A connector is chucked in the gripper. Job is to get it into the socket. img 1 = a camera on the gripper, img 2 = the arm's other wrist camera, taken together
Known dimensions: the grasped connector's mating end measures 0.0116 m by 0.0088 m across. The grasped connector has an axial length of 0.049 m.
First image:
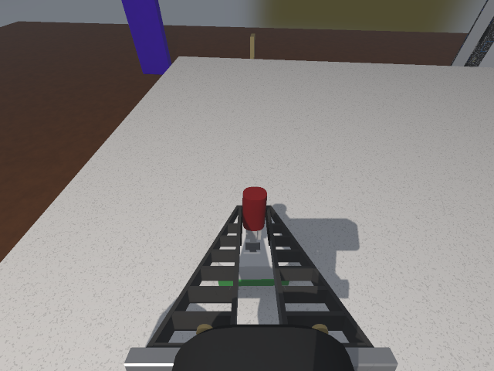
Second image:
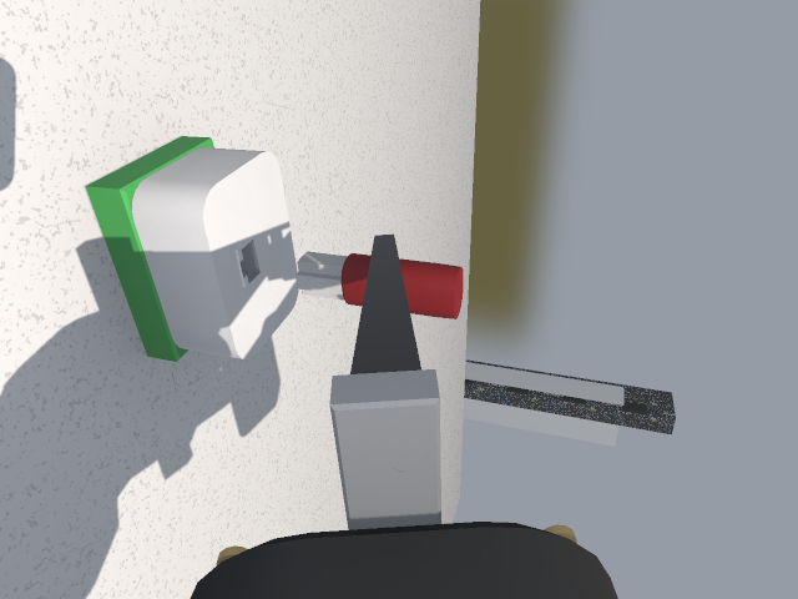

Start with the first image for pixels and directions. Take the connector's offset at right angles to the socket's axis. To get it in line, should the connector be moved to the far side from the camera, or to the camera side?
To the far side from the camera, 2.9 mm.
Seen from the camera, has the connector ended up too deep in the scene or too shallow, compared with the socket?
Too shallow
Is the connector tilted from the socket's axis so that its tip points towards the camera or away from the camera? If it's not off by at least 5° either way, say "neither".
neither
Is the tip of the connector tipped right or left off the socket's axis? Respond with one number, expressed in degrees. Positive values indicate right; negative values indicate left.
-1
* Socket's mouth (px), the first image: (252, 246)
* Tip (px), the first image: (253, 235)
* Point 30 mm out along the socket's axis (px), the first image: (253, 225)
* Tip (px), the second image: (303, 272)
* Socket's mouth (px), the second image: (251, 261)
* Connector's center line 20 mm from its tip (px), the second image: (364, 280)
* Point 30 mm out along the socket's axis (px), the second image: (336, 272)
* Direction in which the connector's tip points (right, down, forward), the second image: [-0.95, -0.13, 0.27]
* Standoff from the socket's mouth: 2.03 cm
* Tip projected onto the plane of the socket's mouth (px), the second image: (246, 265)
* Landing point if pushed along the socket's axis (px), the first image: (252, 249)
